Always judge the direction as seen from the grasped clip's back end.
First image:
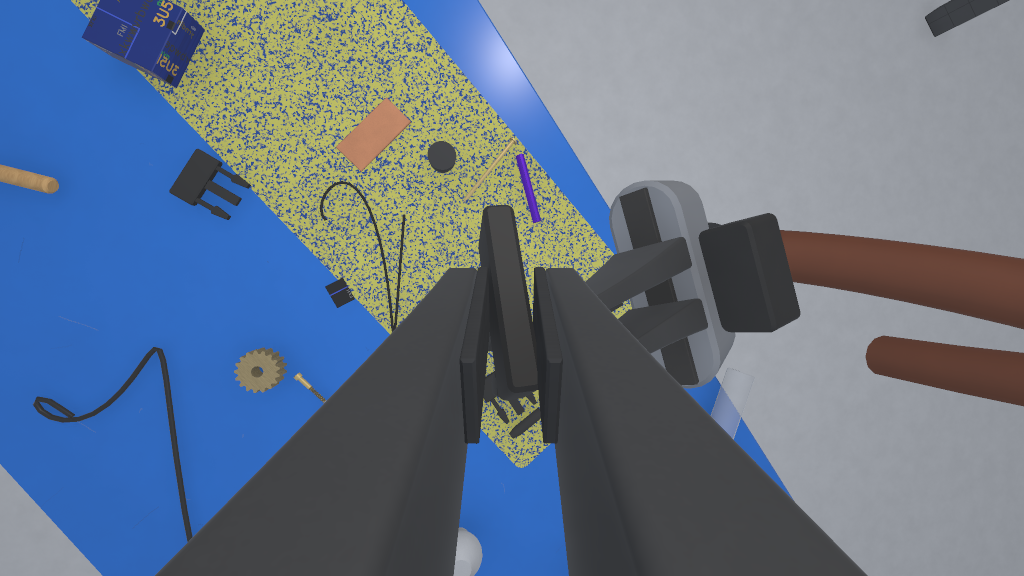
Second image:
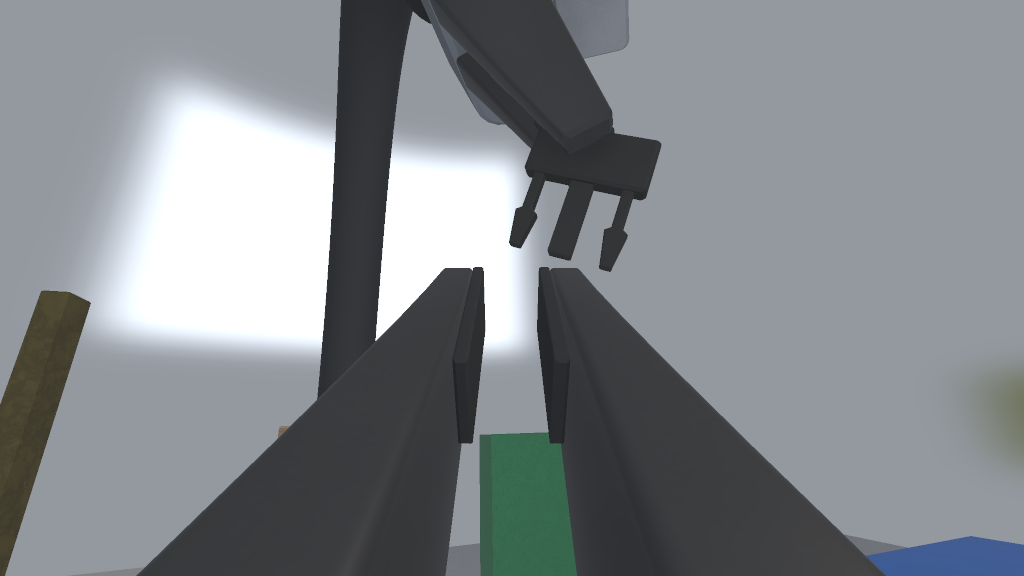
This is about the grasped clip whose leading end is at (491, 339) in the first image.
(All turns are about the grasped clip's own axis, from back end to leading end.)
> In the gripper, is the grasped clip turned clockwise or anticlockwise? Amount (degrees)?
9° anticlockwise
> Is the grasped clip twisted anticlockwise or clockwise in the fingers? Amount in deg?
9° anticlockwise
